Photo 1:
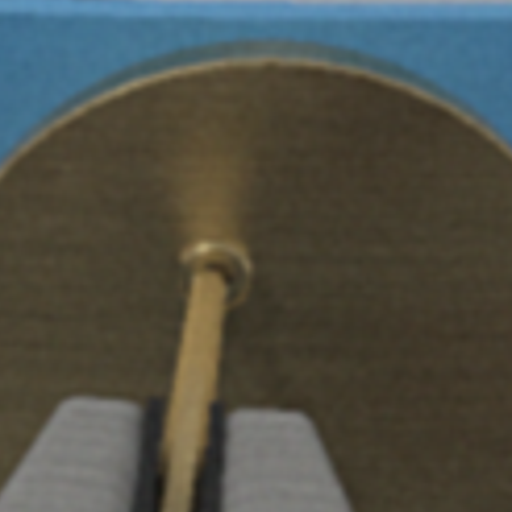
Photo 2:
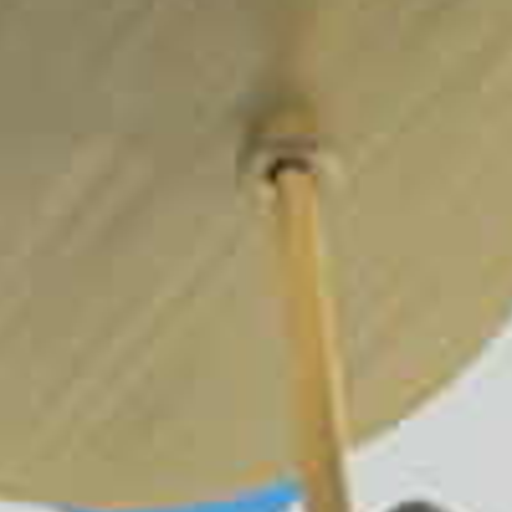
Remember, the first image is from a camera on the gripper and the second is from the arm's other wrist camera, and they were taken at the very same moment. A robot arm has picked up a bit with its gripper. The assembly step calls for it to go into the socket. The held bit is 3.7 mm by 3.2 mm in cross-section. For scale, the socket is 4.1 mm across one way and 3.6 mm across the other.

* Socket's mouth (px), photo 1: (214, 278)
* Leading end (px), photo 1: (208, 284)
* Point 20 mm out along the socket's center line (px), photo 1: (211, 338)
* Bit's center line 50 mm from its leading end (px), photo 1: (186, 443)
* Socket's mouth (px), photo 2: (288, 183)
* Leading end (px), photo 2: (291, 186)
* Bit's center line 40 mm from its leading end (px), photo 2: (325, 475)
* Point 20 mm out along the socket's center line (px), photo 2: (290, 312)
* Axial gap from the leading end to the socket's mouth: 1.6 mm
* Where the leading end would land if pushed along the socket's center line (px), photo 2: (291, 177)
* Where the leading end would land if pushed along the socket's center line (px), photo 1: (209, 279)
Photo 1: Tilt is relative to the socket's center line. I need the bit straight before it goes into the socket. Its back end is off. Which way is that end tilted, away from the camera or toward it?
Toward the camera.
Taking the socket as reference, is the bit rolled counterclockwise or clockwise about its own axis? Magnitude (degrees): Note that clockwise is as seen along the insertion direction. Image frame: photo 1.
Hard to tell from this view: probably between 10 degrees clockwise and 19 degrees counterclockwise. I'd look again from closer, or from another side.
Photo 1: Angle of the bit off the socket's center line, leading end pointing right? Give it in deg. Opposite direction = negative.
1
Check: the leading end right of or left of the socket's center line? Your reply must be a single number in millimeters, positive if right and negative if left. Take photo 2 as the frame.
0.2
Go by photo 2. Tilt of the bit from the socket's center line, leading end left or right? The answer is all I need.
Left
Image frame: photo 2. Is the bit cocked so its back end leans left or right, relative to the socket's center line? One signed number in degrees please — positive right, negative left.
3
